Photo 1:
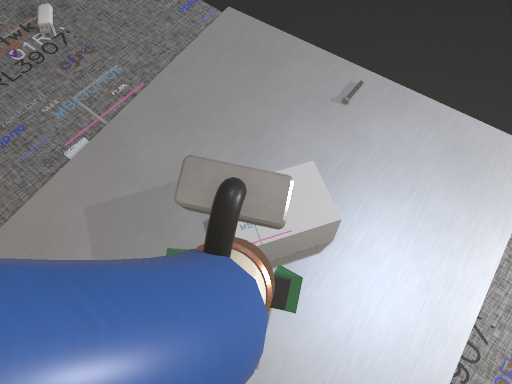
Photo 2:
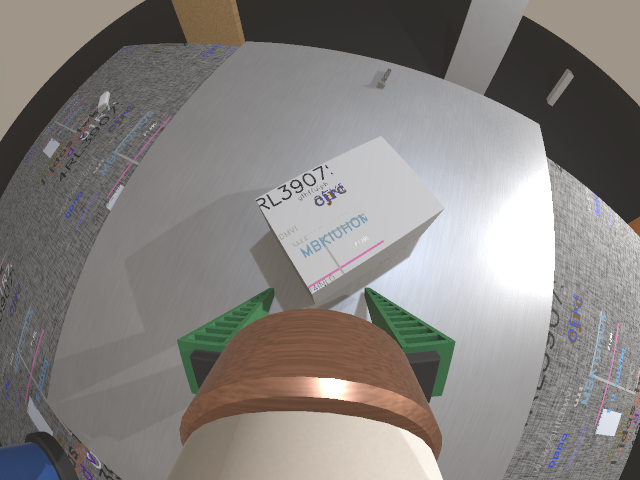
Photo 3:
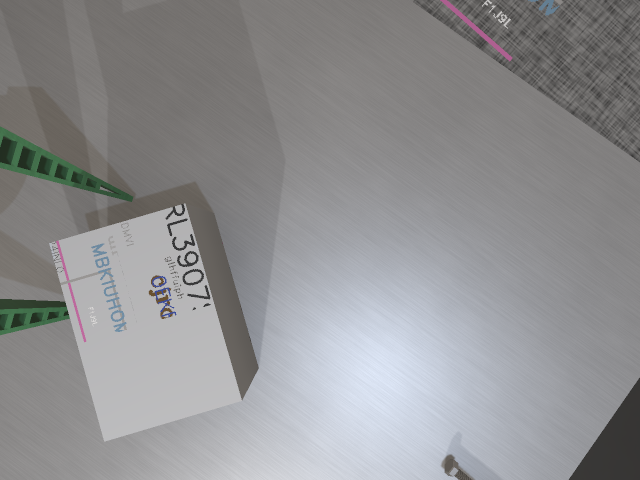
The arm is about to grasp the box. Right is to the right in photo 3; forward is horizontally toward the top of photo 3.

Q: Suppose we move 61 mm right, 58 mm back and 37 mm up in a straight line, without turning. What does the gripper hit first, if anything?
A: The box
